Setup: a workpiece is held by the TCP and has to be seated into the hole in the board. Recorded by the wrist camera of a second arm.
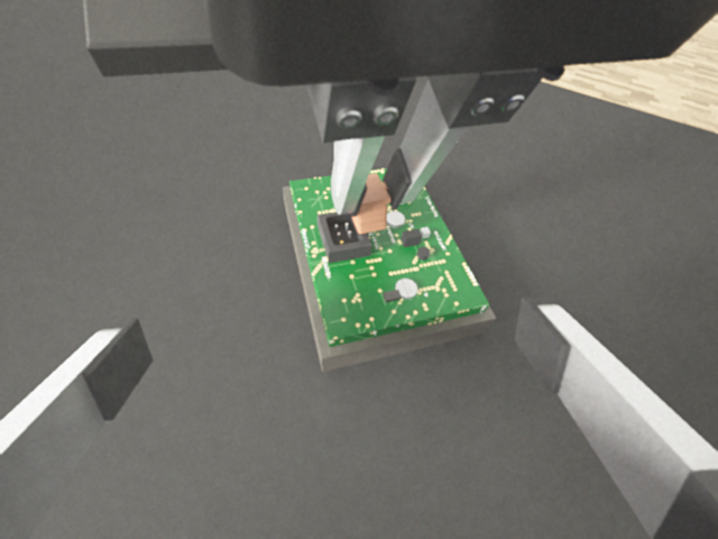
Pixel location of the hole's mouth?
(344, 228)
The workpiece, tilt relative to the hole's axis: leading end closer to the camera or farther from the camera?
Closer
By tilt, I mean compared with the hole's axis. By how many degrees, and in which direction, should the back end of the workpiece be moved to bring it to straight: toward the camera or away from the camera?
6°, toward the camera
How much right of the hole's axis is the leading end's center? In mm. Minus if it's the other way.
8.8
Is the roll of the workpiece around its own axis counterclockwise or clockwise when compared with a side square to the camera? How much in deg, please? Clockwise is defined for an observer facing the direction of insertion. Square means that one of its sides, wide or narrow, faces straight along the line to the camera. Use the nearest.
Counterclockwise, 17°
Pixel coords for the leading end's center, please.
(367, 219)
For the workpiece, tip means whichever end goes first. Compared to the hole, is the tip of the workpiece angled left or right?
Right.
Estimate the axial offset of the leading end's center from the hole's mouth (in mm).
2.1 mm
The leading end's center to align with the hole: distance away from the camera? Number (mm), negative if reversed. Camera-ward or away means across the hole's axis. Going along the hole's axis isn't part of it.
-3.7
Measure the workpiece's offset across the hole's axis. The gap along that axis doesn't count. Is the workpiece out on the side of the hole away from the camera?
Yes
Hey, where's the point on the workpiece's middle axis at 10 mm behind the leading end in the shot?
(367, 198)
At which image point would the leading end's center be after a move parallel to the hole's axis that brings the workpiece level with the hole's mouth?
(367, 223)
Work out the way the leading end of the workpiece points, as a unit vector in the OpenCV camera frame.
[0.02, 0.67, 0.74]
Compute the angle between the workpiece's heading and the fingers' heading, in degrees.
26°
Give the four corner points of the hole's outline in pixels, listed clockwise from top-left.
(324, 217), (353, 212), (364, 240), (333, 245)
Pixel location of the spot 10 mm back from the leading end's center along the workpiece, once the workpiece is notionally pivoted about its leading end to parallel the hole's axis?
(370, 200)
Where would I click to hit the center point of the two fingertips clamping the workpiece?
(369, 198)
